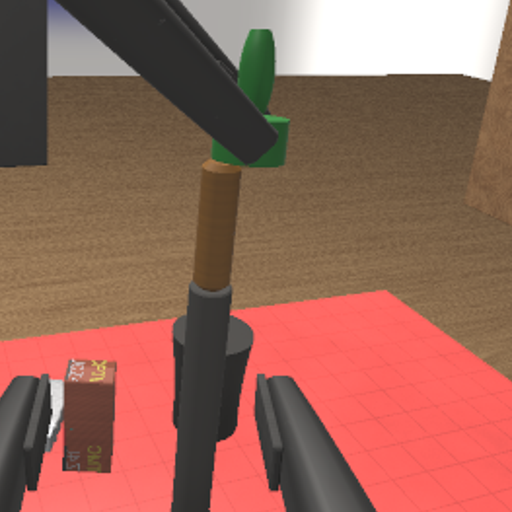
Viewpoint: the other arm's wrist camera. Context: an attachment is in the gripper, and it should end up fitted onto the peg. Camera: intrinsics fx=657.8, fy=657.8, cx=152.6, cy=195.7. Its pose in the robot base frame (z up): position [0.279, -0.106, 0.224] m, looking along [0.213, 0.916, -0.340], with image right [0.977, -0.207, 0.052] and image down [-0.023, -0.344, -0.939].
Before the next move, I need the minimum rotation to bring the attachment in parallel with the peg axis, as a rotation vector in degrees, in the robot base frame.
[7, -2, 0]

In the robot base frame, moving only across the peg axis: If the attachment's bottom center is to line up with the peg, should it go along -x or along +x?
-x

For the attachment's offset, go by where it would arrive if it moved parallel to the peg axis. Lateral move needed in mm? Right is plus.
-8 mm

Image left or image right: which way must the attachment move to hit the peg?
Image left

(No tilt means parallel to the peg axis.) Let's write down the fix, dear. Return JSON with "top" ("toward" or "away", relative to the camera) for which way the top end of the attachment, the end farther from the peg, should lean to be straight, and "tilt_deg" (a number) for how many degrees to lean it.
{"top": "toward", "tilt_deg": 7}

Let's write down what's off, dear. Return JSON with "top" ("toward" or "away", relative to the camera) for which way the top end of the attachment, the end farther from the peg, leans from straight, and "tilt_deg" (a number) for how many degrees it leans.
{"top": "away", "tilt_deg": 7}

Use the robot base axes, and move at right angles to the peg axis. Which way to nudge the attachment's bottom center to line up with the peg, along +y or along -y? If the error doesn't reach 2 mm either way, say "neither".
+y

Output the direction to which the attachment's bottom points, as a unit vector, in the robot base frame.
[-0.04, -0.12, -0.99]

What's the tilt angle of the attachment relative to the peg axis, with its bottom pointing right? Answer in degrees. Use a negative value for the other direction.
0

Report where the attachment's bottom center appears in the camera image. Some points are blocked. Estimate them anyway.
(247, 160)

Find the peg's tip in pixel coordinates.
(222, 161)

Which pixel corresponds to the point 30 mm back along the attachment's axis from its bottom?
(257, 61)

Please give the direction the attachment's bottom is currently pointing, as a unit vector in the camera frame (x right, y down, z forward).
[-0.07, 0.97, 0.22]

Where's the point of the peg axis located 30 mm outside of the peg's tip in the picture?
(231, 64)

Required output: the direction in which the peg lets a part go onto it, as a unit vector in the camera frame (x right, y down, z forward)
[-0.05, 0.94, 0.34]

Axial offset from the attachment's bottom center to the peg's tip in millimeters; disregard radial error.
2 mm

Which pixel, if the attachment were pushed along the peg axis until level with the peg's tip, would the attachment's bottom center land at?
(247, 165)

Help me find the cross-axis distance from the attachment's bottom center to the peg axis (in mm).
8 mm
